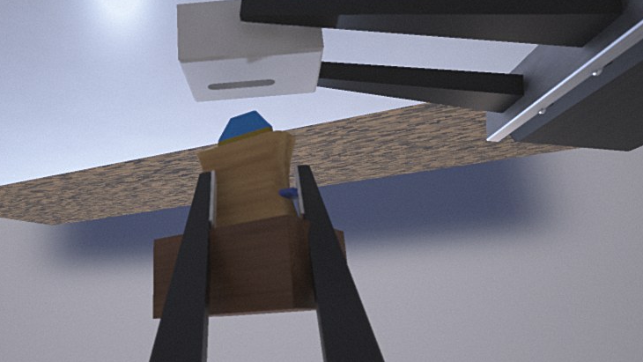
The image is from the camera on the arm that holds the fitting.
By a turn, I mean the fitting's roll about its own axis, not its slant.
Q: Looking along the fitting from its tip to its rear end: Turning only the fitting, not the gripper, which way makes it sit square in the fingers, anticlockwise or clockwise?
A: anticlockwise

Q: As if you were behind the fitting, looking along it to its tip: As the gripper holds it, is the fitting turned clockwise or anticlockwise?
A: anticlockwise

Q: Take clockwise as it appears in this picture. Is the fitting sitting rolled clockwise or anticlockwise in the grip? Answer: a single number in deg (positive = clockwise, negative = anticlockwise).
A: -31
